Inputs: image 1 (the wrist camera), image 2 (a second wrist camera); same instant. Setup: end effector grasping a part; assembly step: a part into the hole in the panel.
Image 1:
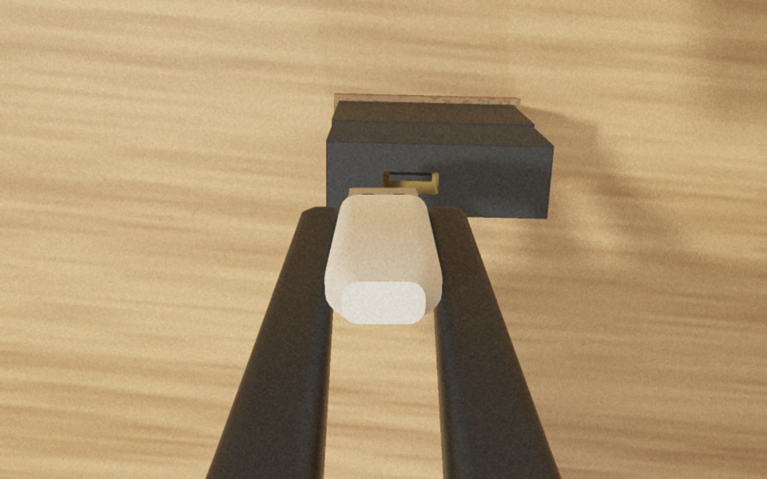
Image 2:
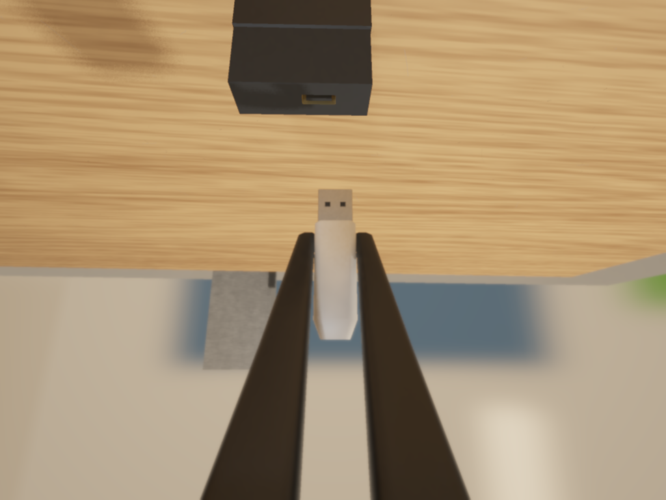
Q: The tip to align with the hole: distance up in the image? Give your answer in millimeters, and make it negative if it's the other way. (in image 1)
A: -5.5
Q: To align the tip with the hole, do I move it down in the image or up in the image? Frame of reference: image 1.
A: down
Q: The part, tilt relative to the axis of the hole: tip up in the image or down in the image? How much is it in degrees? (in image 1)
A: 2 deg down
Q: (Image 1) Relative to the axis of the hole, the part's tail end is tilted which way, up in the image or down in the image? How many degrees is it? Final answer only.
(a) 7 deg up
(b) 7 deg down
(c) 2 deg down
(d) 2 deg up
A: d
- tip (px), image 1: (383, 200)
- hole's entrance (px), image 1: (410, 183)
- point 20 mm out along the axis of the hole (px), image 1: (413, 207)
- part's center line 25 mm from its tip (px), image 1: (383, 239)
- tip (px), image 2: (335, 191)
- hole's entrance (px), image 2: (318, 99)
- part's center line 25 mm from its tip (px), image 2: (335, 260)
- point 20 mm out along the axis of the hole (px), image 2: (318, 147)
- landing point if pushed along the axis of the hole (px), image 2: (335, 109)
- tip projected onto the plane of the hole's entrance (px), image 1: (383, 158)
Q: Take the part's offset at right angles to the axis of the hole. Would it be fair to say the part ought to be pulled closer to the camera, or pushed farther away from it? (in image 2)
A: pulled
